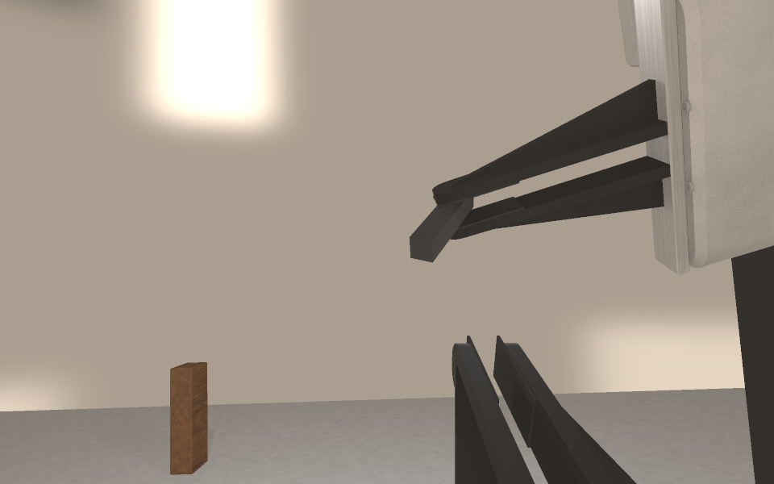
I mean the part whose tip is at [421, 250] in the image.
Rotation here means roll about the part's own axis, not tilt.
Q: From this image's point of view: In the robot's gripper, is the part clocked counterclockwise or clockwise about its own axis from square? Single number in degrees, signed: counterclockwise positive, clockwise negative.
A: -14.7
